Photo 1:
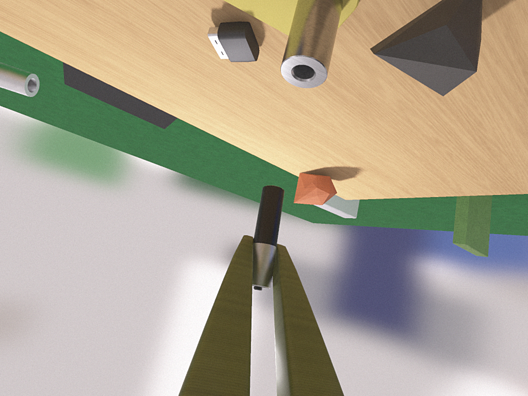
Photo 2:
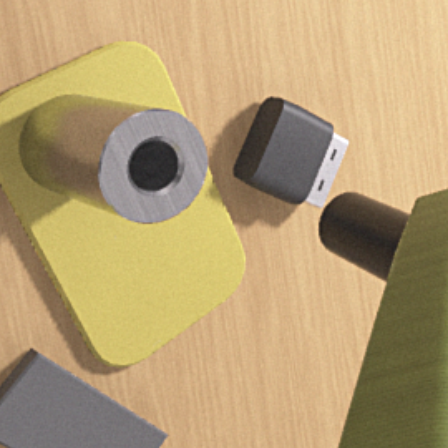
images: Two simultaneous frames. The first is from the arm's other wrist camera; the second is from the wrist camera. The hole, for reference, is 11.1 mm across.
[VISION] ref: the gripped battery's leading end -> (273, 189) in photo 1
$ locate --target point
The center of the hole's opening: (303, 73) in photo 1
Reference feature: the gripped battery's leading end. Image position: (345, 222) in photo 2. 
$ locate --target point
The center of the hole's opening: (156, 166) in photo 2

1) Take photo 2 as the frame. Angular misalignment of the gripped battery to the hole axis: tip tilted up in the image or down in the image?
up
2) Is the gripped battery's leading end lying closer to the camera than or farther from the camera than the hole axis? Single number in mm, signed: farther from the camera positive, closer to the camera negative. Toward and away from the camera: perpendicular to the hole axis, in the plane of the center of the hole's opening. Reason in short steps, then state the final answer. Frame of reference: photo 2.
Photo 2: tip at (345, 222), hole at (156, 166)
Photo 1: tip at (273, 189), hole at (303, 73)
Let g be the gap along the axis, d the offset away from photo 2's camera, and s the offset downward in photo 2
s ≈ 0.8 mm
In photo 2 it looks 30.6 mm out along the axis: 0.47 g + 0.88 d = 30.6
In photo 1 it looks 50.5 mm out along the axis: 0.8 g + 0.25 d - 0.55 s = 50.5
Solving: g = 63.4 mm, d = 0.9 mm
Final answer: +0.9
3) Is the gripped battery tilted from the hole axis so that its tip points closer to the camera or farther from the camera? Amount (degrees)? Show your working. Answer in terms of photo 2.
Tip at (345, 222)
10 mm back along its center line: (378, 238)
If it were straight, that would be at (386, 234)
The difference has a component of 5.8 px closer to the camera
At about 4.79 px/mm, that's 5.8 / 4.79 = 1.2 mm
Its rear end leans asin(1.2 / 10) = 7° that way, so its tip points farther from the camera
Final answer: farther, 7°
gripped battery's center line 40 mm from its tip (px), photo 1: (259, 276)
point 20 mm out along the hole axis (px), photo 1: (295, 107)
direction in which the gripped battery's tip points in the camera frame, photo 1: [0.16, -0.93, 0.33]
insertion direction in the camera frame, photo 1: [0.23, -0.95, 0.20]
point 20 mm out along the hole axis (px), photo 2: (204, 179)
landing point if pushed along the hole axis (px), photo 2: (158, 171)
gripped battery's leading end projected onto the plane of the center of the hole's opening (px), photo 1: (301, 72)
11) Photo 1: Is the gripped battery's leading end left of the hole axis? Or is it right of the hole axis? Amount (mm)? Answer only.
left, 1.1 mm
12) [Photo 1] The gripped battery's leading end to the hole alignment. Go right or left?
right
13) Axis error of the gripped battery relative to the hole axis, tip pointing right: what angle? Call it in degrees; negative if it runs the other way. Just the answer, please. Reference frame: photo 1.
-4
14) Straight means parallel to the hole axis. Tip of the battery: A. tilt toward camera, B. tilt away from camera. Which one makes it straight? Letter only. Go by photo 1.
A
